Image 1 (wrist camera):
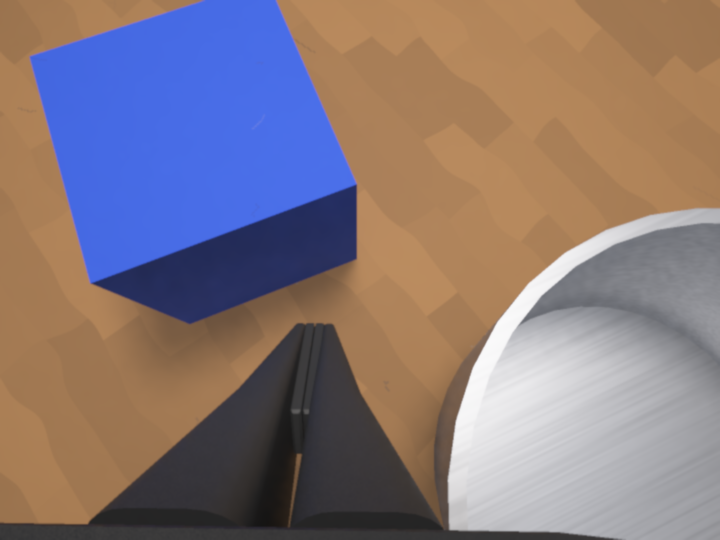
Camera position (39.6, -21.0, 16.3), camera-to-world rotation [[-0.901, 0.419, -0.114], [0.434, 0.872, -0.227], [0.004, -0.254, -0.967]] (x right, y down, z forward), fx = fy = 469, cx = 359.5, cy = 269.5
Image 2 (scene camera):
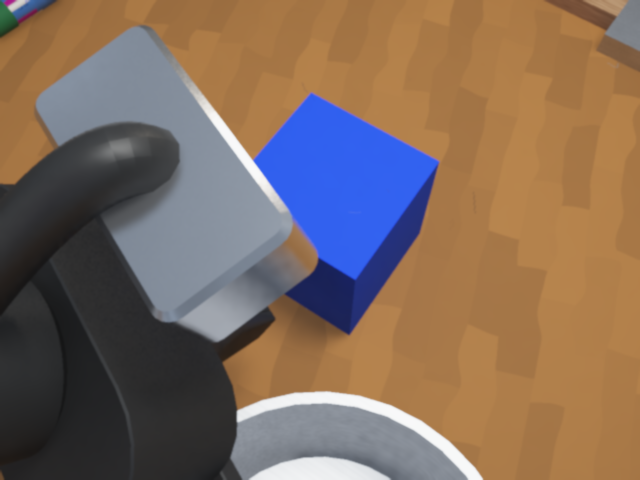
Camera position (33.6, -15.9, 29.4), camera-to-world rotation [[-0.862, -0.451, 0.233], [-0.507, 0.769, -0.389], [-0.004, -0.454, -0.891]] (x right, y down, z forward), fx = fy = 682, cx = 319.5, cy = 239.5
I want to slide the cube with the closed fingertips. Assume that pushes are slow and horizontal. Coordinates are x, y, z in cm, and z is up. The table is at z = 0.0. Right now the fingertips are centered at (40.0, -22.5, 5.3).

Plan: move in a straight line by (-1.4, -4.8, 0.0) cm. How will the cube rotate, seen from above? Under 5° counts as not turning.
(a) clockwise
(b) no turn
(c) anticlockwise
c

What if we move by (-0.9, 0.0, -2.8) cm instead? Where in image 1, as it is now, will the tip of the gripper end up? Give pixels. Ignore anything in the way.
(353, 338)

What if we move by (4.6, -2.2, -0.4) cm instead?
(107, 345)

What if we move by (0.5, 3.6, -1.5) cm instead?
(364, 490)

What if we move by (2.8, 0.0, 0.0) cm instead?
(205, 395)

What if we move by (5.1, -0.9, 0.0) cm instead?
(92, 404)

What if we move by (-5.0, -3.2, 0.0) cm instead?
(438, 146)
